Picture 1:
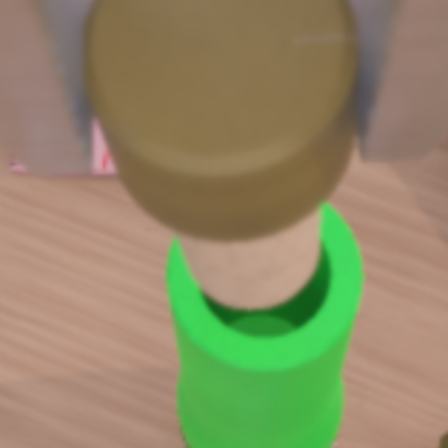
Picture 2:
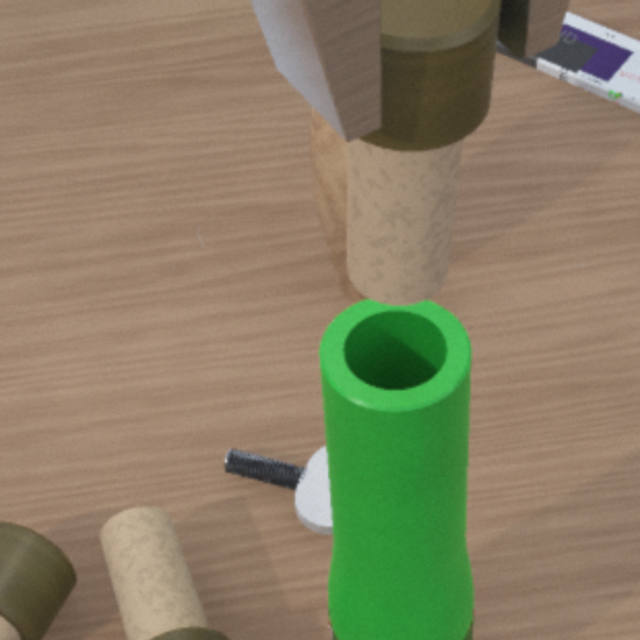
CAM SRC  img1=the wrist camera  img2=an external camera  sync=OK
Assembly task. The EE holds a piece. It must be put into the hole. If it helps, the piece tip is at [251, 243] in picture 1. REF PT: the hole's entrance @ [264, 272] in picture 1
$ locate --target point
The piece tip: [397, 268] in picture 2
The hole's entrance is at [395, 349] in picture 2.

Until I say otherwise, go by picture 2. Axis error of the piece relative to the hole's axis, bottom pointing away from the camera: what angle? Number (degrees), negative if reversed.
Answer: -1

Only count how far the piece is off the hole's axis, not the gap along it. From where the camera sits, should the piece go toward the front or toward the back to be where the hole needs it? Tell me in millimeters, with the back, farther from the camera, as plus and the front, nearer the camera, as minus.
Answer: -2 mm

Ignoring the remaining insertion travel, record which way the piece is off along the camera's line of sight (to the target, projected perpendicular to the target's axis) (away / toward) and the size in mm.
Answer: Away, 2 mm

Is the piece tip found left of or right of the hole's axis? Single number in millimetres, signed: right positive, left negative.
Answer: 1
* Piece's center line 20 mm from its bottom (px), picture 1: [238, 166]
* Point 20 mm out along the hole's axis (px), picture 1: [266, 209]
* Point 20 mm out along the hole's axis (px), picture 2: [393, 246]
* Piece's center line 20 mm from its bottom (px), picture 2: [404, 151]
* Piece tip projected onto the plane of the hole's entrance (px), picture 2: [399, 339]
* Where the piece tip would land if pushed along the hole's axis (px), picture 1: [250, 284]

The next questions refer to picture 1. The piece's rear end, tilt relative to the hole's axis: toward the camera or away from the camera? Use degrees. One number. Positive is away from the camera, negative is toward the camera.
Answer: 1

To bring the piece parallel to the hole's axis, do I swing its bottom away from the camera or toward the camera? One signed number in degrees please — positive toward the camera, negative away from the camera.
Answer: -1
